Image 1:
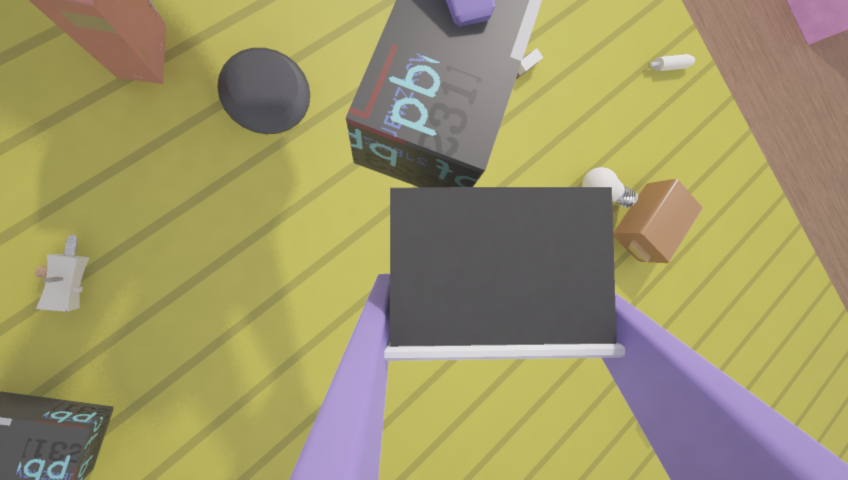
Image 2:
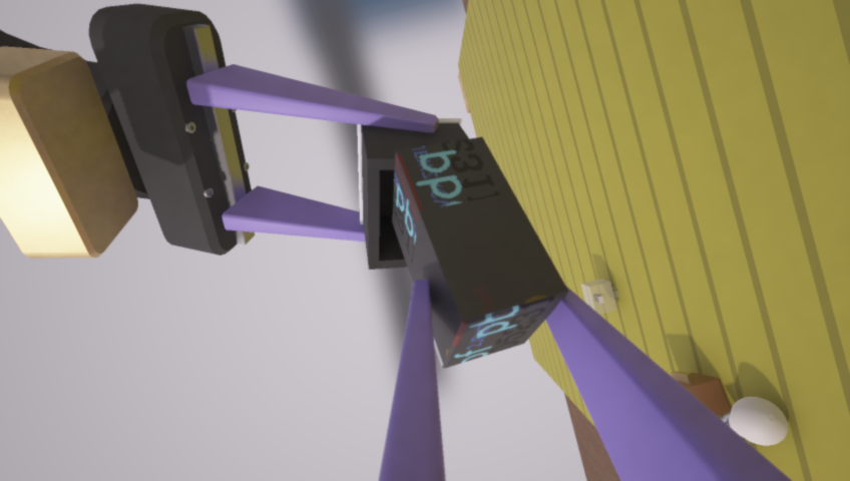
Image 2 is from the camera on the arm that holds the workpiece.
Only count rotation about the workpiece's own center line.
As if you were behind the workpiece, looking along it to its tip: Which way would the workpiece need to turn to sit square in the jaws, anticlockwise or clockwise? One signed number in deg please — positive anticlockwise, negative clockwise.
6
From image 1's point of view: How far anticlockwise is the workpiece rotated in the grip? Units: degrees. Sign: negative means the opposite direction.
6
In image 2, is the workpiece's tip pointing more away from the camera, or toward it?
Away
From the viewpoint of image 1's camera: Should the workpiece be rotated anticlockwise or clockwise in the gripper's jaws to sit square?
Clockwise
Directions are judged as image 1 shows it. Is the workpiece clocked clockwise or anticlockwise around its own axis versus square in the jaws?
Anticlockwise
